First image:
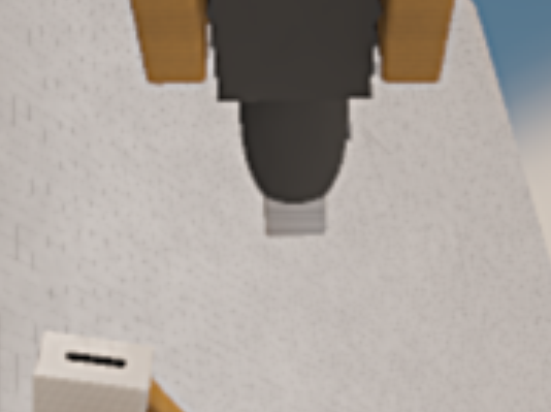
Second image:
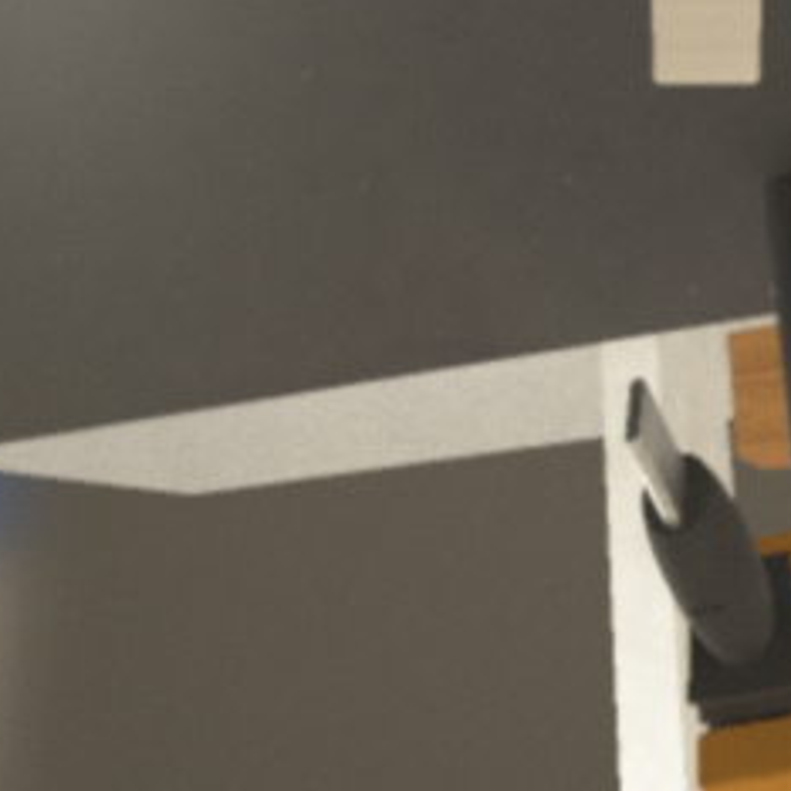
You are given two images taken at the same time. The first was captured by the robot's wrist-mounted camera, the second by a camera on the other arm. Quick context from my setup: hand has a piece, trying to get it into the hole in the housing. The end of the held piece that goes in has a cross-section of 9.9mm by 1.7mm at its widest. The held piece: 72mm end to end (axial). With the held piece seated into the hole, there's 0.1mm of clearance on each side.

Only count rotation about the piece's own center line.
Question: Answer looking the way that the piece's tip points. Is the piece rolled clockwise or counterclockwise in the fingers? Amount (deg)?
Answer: 1° counterclockwise
